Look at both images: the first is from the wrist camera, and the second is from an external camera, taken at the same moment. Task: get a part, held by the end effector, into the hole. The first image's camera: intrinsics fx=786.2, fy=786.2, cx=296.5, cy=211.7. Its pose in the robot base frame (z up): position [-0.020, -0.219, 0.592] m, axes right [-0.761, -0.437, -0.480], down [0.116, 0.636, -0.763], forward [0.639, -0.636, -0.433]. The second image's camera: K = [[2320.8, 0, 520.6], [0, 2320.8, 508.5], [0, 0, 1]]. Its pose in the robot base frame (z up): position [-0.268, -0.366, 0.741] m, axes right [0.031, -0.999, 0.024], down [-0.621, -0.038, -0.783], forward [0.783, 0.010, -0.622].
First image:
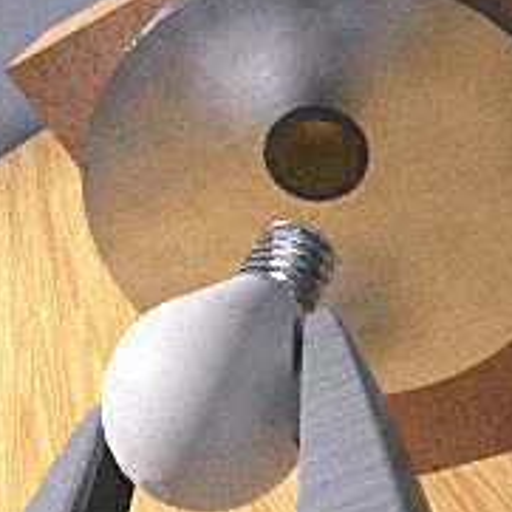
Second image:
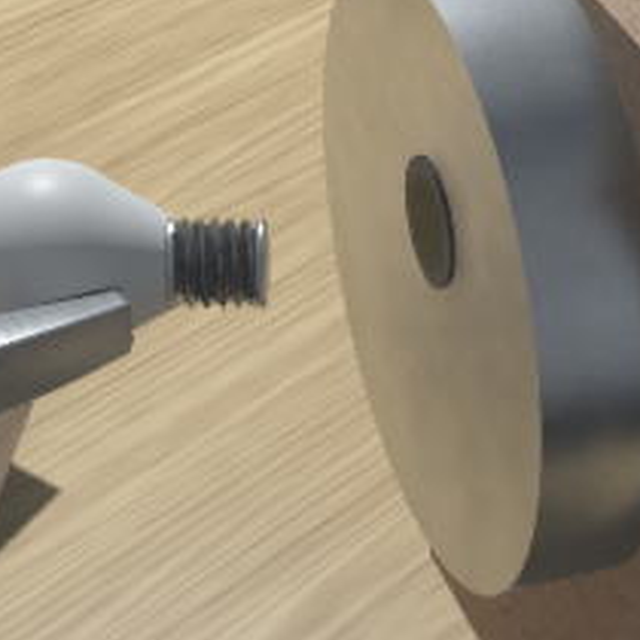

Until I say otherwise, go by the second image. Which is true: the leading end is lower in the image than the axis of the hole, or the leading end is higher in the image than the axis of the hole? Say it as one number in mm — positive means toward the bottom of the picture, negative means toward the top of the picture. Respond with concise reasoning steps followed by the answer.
Leading end at (266, 263), hole at (426, 222)
Gap along the axis ≈ 29.2 mm
Pushed straight in, it lands at (420, 235)
Its miss has a component of 11.1 px toward the bottom of the picture
Scale that way ≈ 5.58 px/mm
Offset = 11.1 / 5.58 = 2.0 mm
Final answer: 2.0

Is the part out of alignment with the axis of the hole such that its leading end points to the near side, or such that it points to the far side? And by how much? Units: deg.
Near side, 17 degrees

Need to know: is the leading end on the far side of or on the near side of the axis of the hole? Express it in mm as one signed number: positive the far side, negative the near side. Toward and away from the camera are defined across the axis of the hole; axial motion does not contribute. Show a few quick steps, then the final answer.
The second image: leading end at (266, 263), hole at (426, 222)
The first image: leading end at (300, 249), hole at (316, 156)
Let g be the gap along the axis, d the offset away from the second image's camera, and s the offset downward in the second image
s ≈ 2.0 mm
In the second image it looks 29.4 mm out along the axis: 0.96 g + 0.29 d = 29.4
In the first image it looks 18.9 mm out along the axis: 0.49 g + 0.82 d + 0.3 s = 18.9
Solving: g = 29.1 mm, d = 4.9 mm
Final answer: 4.9

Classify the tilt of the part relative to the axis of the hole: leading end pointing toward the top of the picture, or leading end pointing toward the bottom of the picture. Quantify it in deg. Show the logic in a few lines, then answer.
Leading end at (266, 263)
30 mm back along its center line: (96, 262)
If it were straight, that would be at (100, 294)
The difference has a component of 32.9 px toward the top of the picture
At about 5.74 px/mm, that's 32.9 / 5.74 = 5.7 mm
Its rear end leans asin(5.7 / 30) = 11° that way, so its leading end points toward the bottom of the picture
Final answer: Down, 11 degrees
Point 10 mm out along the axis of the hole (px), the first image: (312, 178)
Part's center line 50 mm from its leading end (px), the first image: (176, 457)
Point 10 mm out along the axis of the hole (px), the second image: (373, 232)
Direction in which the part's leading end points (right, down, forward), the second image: [1.00, 0.01, 0.03]
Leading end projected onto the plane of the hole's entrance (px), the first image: (313, 177)

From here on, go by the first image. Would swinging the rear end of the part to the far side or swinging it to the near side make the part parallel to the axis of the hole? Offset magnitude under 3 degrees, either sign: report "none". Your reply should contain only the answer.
Near side
